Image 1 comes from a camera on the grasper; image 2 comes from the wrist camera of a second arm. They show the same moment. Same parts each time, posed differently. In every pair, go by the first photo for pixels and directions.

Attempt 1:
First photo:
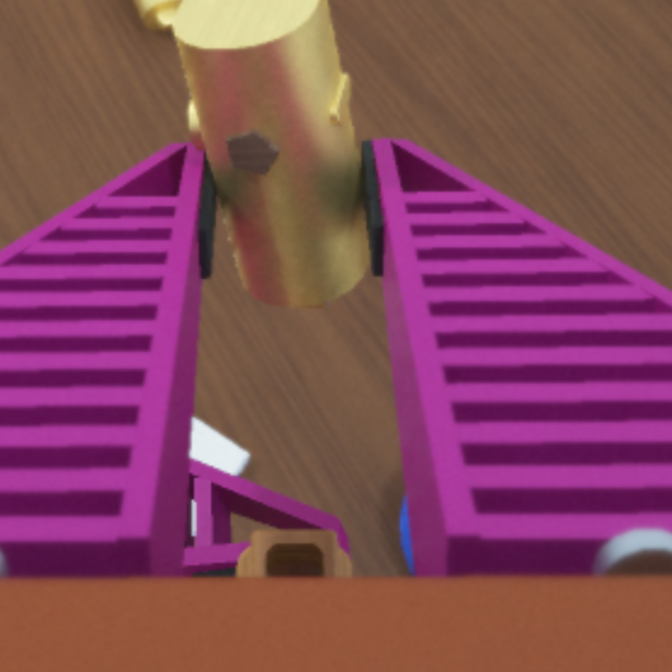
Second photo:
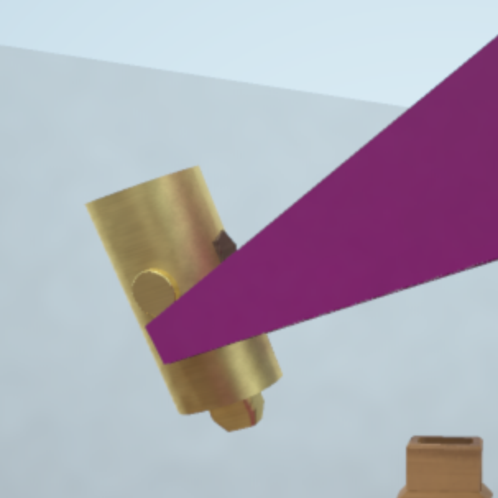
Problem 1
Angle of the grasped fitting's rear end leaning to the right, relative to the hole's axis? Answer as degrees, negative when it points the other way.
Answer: -11.0

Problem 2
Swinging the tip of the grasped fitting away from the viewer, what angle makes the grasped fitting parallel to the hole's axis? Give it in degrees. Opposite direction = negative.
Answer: 18.0

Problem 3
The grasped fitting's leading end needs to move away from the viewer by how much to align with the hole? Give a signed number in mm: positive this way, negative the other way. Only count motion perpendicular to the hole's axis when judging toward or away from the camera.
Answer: -28.3

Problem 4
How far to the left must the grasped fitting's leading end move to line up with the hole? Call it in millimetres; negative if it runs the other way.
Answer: 1.5
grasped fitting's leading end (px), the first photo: (315, 291)
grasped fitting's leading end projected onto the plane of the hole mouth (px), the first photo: (315, 296)

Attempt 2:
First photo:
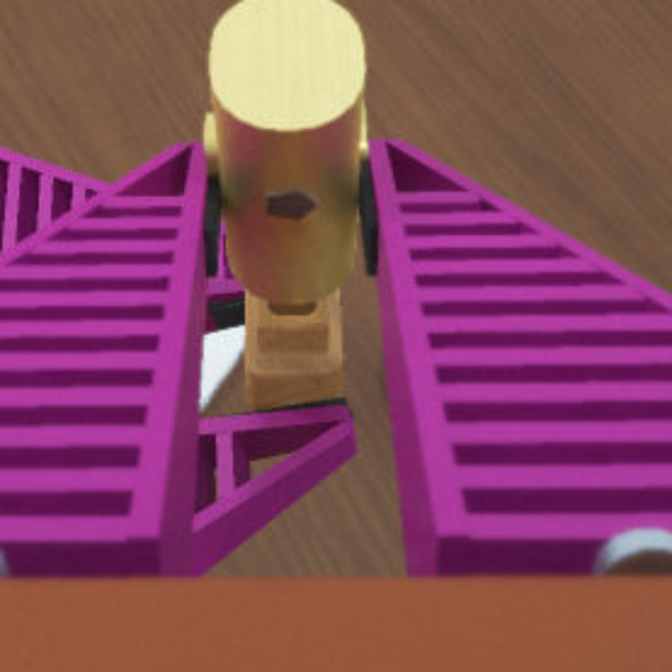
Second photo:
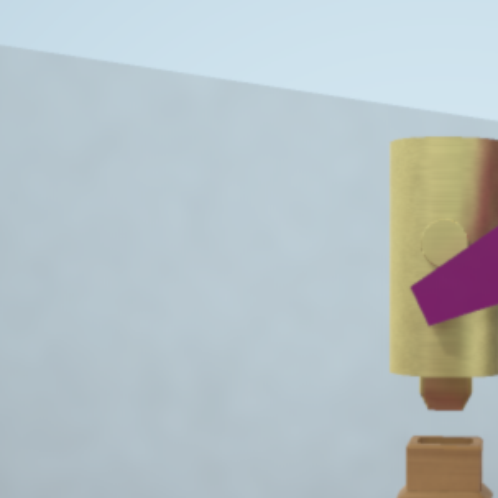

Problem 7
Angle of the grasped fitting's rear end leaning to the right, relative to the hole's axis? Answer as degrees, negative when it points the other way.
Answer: 0.0

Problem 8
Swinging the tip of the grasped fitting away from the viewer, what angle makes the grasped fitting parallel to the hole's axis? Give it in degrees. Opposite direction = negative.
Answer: 0.0

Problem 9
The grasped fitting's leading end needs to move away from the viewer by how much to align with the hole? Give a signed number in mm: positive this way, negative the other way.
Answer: 0.0

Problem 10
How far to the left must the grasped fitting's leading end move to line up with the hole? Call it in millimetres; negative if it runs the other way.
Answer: 0.0
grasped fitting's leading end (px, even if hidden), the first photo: (291, 262)
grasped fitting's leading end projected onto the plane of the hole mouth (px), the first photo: (291, 283)

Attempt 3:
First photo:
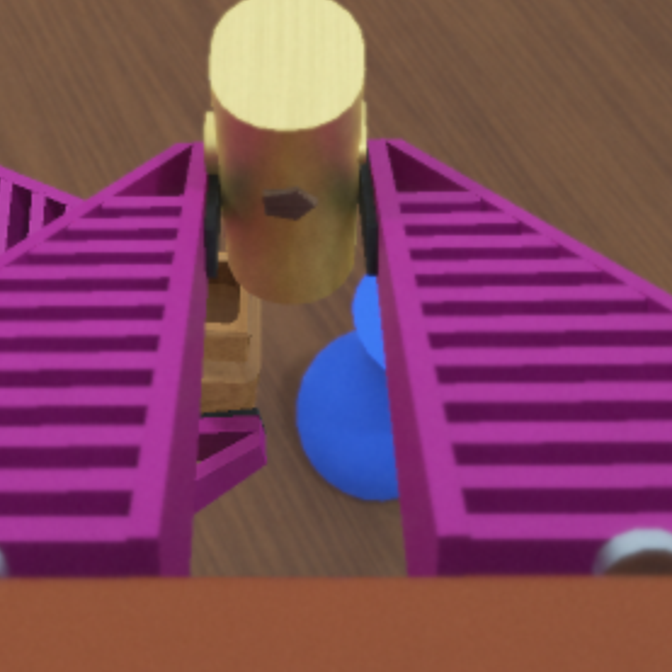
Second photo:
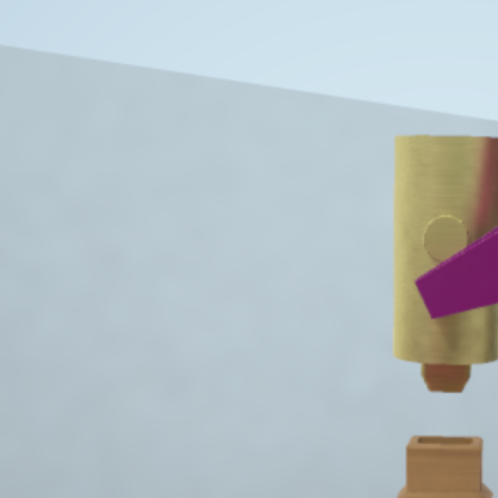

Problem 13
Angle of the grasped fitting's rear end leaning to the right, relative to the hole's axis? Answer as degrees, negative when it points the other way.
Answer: -5.5

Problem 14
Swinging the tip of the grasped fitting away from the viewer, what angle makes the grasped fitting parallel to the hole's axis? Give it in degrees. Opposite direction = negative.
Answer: -1.4

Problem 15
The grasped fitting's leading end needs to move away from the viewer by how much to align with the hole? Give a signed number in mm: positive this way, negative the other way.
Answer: -1.1

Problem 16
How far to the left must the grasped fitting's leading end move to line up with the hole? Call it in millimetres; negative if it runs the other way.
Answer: 7.5
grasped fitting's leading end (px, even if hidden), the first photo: (291, 262)
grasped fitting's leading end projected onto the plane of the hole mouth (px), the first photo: (286, 291)

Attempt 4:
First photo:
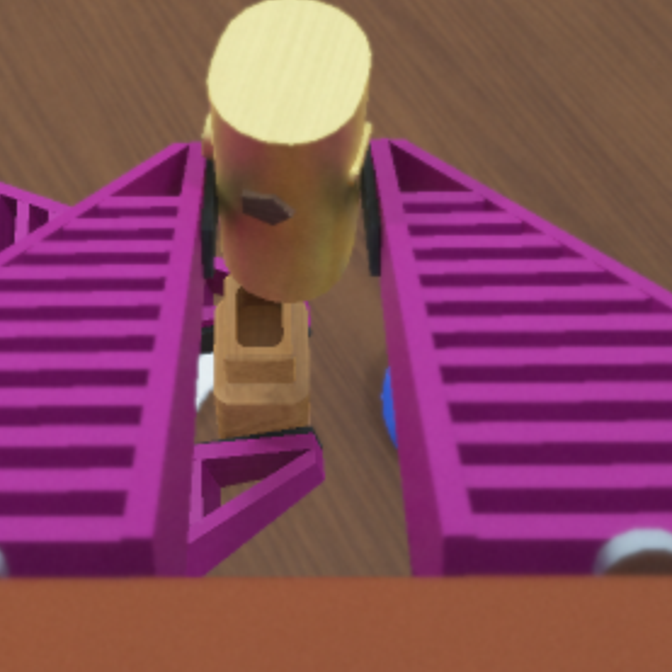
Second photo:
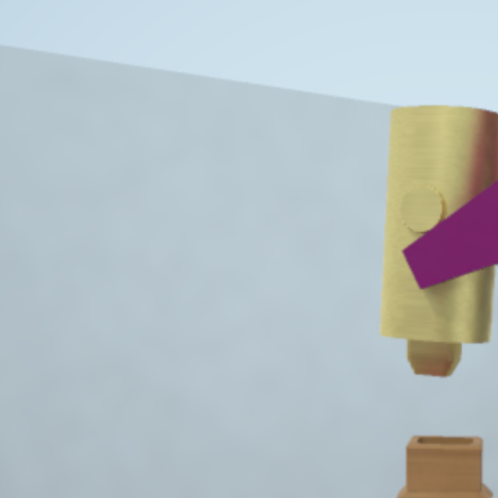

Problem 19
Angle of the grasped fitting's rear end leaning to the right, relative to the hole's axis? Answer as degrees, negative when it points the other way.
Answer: 0.6

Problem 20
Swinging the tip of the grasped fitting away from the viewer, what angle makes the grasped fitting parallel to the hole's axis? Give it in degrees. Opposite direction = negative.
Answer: -2.8

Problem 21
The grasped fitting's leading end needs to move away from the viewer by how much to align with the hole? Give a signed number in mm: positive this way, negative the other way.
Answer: -2.0

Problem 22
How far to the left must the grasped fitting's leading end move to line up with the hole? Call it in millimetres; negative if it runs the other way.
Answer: 3.5
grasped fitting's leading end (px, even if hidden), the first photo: (289, 257)
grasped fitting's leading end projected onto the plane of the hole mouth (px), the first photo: (290, 297)

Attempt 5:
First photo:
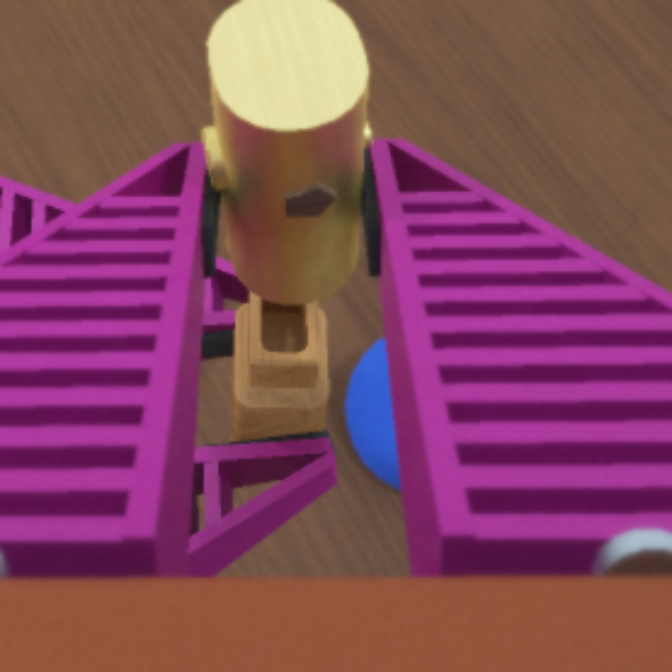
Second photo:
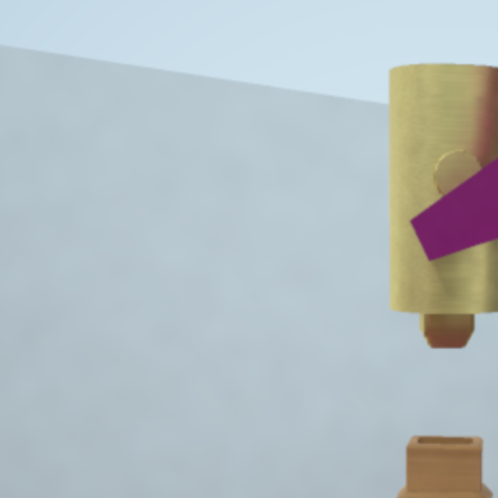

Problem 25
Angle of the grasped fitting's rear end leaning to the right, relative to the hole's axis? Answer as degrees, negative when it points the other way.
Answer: -3.5

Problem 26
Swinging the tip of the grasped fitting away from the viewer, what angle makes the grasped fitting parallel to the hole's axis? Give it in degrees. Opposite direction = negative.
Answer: -0.5

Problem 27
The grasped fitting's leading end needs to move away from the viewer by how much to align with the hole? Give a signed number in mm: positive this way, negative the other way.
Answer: 0.0

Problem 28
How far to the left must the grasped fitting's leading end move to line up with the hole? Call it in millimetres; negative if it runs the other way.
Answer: 0.2
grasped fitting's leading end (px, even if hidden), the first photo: (291, 262)
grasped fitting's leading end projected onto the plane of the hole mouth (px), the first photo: (285, 321)
